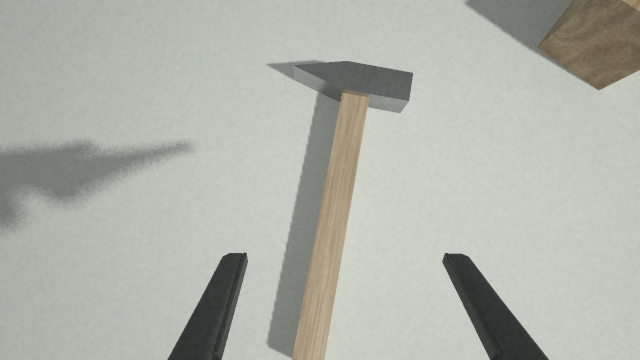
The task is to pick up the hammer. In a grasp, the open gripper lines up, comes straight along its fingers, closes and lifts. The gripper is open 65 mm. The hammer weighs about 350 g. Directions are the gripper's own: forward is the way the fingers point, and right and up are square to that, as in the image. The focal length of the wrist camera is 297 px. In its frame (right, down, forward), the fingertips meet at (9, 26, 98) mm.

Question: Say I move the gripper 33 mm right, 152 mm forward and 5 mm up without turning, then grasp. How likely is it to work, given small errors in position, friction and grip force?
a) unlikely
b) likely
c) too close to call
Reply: c

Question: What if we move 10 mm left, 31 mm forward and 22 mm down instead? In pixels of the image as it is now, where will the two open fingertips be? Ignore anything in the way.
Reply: (245, 242) and (386, 242)

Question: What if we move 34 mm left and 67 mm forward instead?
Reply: (208, 164) and (332, 164)

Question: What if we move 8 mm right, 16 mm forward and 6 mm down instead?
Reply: (278, 239) and (445, 239)

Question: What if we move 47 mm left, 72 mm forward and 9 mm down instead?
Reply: (189, 174) and (307, 174)

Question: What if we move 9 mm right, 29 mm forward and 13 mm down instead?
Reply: (283, 230) and (431, 230)

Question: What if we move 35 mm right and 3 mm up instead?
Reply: (353, 250) and (550, 250)

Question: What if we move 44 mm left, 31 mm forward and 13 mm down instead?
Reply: (165, 227) and (313, 227)

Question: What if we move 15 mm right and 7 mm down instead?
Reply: (293, 271) and (482, 271)
